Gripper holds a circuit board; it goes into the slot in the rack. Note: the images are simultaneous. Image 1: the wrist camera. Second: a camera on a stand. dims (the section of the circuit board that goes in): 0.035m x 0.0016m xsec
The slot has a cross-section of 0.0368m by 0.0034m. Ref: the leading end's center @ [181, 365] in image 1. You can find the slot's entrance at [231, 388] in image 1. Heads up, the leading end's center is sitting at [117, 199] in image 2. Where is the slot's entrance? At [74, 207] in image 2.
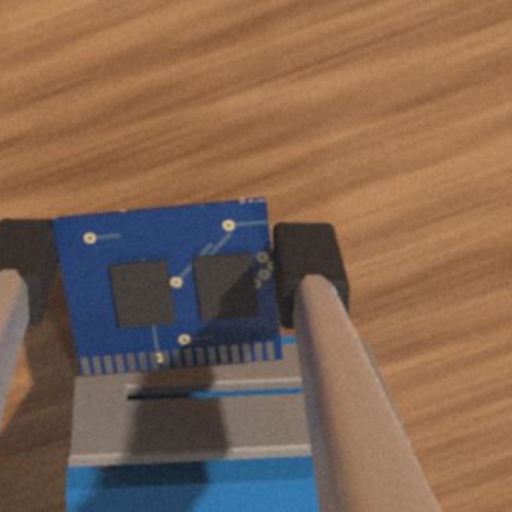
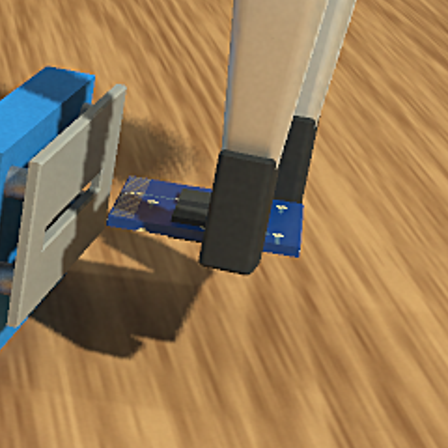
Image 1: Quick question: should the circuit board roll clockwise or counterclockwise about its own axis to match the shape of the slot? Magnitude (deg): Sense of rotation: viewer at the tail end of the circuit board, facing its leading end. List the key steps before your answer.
Across its leading end, its midline runs from [82, 373] to [282, 357]
Matched to the slot, that would run from [81, 380] to [281, 351]
So it's rolled about 5° clockwise
Final answer: 5° counterclockwise

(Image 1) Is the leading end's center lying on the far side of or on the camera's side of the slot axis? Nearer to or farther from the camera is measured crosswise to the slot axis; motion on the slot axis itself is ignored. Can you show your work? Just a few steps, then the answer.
Image 1: leading end at [181, 365], slot at [231, 388]
Image 2: leading end at [117, 199], slot at [74, 207]
Let g be the gap along the axis, d the offset away from image 1's camera, and s the offset to the right in image 1
s ≈ -8.7 mm
In image 1 it looks 3.3 mm out along the axis: 0.78 g + 0.62 d + 0.02 s = 3.3
In image 2 it looks -2.8 mm across the axis (down is positive): 0.98 d + 0.21 s = -2.8
Solving: g = 5.2 mm, d = -1.0 mm
Final answer: Camera's side

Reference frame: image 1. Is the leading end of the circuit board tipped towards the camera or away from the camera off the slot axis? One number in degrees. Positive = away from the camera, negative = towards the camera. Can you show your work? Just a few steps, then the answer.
If it were straight, the circuit board would be seen about 53° from end-on
It's seen about 52° from end-on
Its tail end leans 53 - 52 = 1° towards the camera, so its leading end points away from the camera
Final answer: 1
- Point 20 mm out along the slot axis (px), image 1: [233, 289]
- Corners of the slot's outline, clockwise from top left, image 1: [126, 386], [332, 377], [337, 390], [126, 399]
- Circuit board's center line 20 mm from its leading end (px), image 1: [167, 266]
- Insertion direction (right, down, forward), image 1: [0.00, 0.95, 0.30]
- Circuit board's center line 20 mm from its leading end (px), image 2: [236, 218]
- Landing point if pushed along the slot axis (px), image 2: [88, 193]
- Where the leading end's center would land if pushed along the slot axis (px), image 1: [181, 390]

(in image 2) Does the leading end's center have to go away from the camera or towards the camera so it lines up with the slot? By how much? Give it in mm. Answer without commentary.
8.3 mm towards

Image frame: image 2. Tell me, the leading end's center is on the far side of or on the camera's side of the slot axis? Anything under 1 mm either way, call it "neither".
Far side
